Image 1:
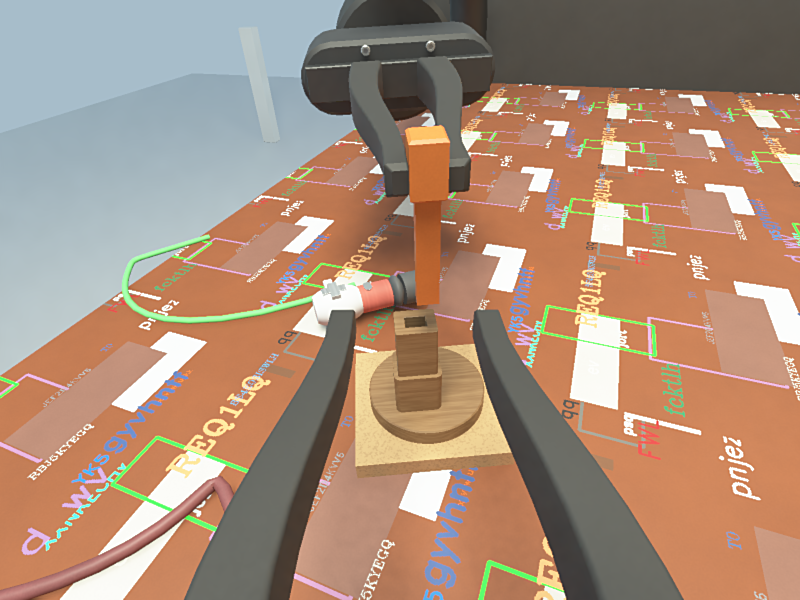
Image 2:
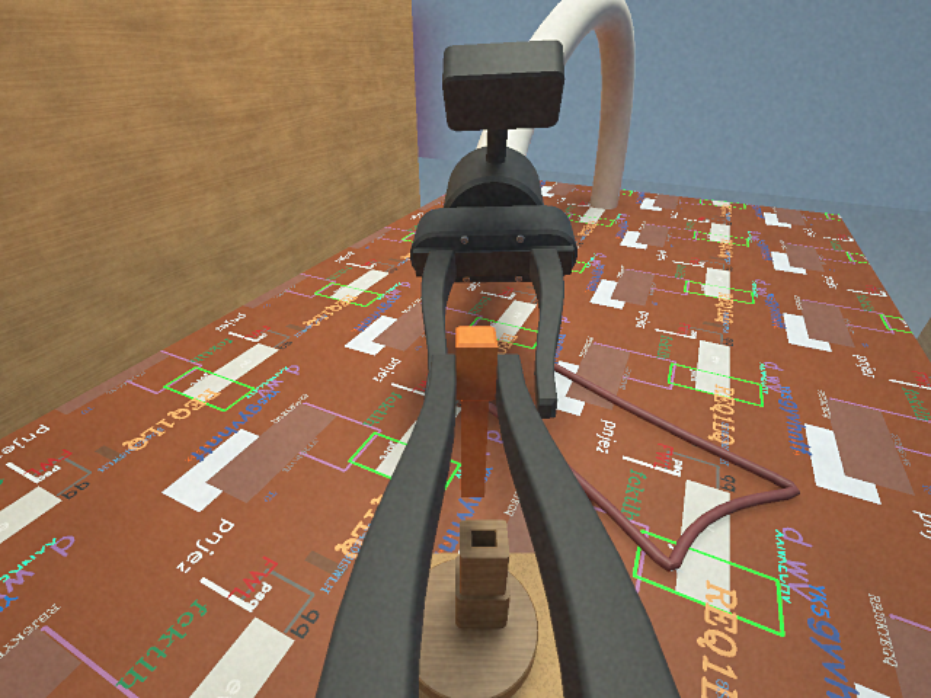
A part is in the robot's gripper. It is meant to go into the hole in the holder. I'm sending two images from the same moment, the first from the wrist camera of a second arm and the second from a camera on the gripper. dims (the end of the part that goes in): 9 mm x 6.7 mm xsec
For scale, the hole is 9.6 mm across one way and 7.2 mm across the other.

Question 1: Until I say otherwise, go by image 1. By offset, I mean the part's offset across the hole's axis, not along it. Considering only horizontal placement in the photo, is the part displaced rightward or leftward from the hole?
It's displaced rightward.

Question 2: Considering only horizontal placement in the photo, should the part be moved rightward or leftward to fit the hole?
It should be moved leftward.

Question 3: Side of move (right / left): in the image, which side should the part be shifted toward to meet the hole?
Left

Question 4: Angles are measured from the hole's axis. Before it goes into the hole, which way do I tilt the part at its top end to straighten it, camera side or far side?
Far side

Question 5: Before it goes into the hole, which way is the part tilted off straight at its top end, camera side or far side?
Camera side

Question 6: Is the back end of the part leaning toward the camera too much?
Yes

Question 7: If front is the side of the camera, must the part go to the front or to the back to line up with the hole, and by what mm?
To the back, 7.6 mm.

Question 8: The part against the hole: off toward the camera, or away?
toward the camera
